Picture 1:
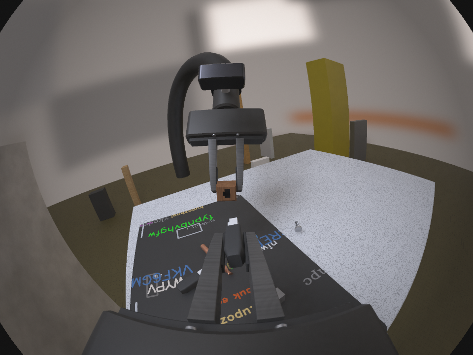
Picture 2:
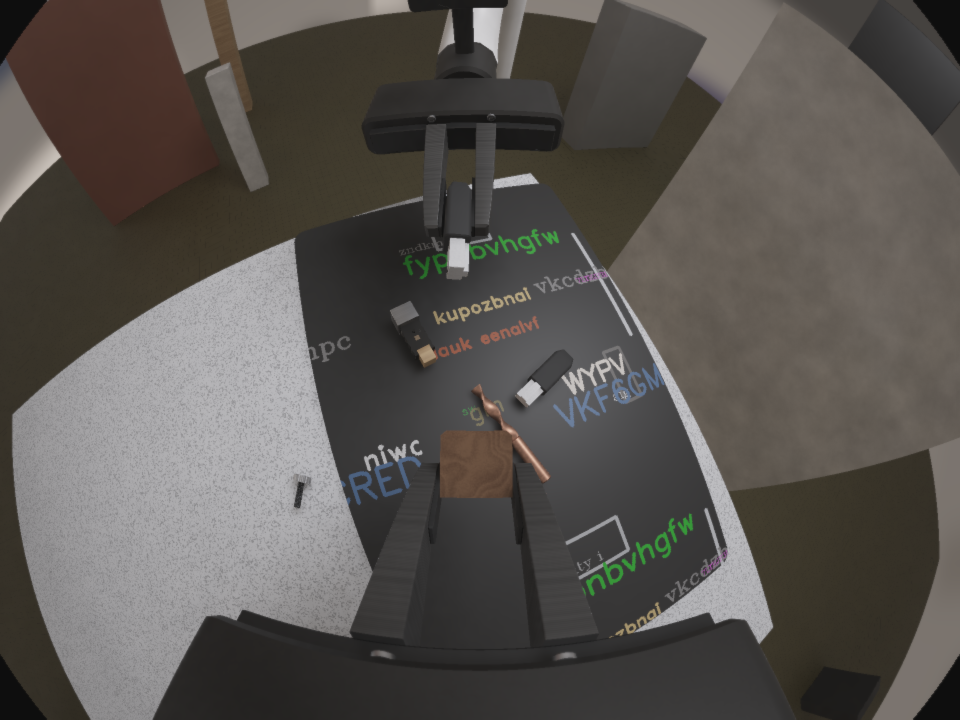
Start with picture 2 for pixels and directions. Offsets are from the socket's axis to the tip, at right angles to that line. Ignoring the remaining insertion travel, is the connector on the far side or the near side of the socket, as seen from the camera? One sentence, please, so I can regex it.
It is on the far side.
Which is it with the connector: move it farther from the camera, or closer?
Move it closer to the camera, 5.0 mm.
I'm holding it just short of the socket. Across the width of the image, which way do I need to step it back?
To the right.
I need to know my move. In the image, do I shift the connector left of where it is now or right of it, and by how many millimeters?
Right of it, 7.9 mm
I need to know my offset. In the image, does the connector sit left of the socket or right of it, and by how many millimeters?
Left of it, 7.9 mm
